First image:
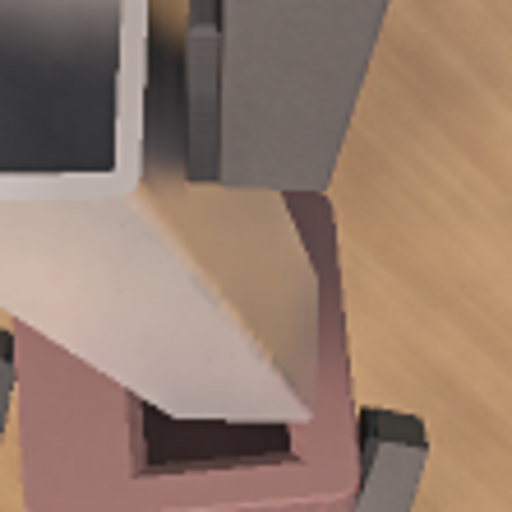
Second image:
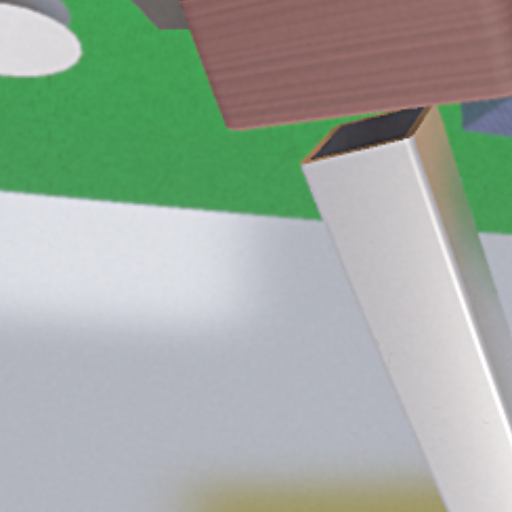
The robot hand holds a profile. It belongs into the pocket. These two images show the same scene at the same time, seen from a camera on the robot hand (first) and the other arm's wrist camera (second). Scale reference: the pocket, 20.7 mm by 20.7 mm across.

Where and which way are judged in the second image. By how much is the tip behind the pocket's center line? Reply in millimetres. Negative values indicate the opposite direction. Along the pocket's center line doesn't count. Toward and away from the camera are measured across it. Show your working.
The second image: tip at x=370, y=130, pocket at x=375, y=69
The first image: tip at x=243, y=346, pocket at x=211, y=384
Let g be the gap along the axis, d the offset away from the second image's camera, and s the offset to the right in the second image
s ≈ -3.7 mm
In the second image it looks 9.7 mm out along the axis: 0.95 g - 0.31 d = 9.7
In the first image it looks 4.0 mm out along the axis: 0.25 g + 0.78 d + 0.57 s = 4.0
Solving: g = 11.6 mm, d = 4.1 mm
So: 4.1
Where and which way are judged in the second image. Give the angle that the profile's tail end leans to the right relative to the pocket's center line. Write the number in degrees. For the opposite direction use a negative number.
2
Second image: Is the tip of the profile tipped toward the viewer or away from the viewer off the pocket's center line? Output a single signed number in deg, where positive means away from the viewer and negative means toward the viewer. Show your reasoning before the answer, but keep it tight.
Tip at x=370, y=130
50 mm back along its center line: x=457, y=368
If it were straight, that would be at x=443, y=351
The difference has a component of 22.5 px toward the viewer
At about 3.24 px/mm, that's 22.5 / 3.24 = 6.9 mm
Its tail end leans asin(6.9 / 50) = 8° that way, so its tip points away from the viewer
So: 8
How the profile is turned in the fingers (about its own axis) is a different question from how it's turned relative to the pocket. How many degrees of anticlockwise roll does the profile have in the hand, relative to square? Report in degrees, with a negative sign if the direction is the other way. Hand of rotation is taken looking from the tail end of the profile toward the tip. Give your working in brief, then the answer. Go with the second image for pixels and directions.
Across its tip, its midline runs from x=318, y=144 to x=425, y=117
Square in the fingers, that would run from x=318, y=144 to x=425, y=116
So it's rolled about 0°
So: 0
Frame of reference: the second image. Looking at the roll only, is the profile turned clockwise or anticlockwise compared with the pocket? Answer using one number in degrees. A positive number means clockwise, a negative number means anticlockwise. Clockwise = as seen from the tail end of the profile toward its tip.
7
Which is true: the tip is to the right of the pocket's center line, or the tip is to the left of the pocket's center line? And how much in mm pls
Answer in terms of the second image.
left, 3.7 mm
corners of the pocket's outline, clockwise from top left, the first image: x=134, y=321, x=277, y=307, x=291, y=449, x=144, y=463
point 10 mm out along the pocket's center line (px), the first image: x=207, y=366
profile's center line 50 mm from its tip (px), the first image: x=185, y=277
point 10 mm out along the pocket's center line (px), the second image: x=392, y=125
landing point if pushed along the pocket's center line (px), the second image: x=350, y=68
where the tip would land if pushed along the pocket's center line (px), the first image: x=247, y=367
